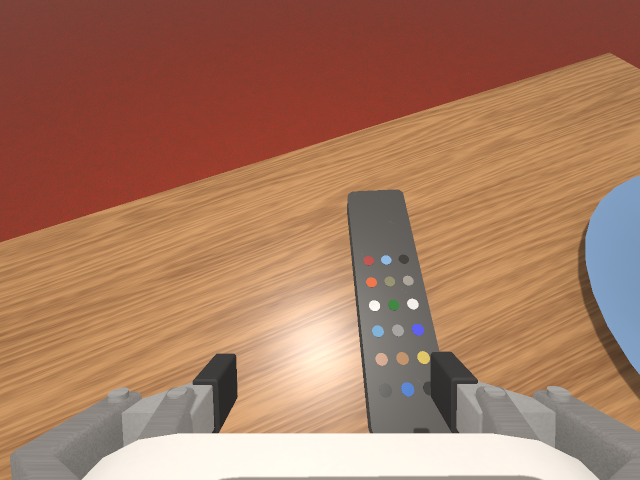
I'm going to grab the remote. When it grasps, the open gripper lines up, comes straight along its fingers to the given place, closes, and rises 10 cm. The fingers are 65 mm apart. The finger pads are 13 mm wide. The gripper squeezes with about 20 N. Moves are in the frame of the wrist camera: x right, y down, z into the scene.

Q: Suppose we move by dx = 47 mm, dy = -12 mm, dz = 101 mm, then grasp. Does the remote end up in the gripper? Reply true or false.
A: true

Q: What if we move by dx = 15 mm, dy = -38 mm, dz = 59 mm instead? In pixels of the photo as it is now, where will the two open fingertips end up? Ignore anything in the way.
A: [295, 255] and [418, 253]

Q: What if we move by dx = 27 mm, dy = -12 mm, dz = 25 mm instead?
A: [316, 321] and [472, 319]

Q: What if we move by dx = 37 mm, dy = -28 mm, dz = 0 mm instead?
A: [345, 294] and [540, 291]

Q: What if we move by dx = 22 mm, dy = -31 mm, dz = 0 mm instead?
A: [301, 285] and [495, 282]
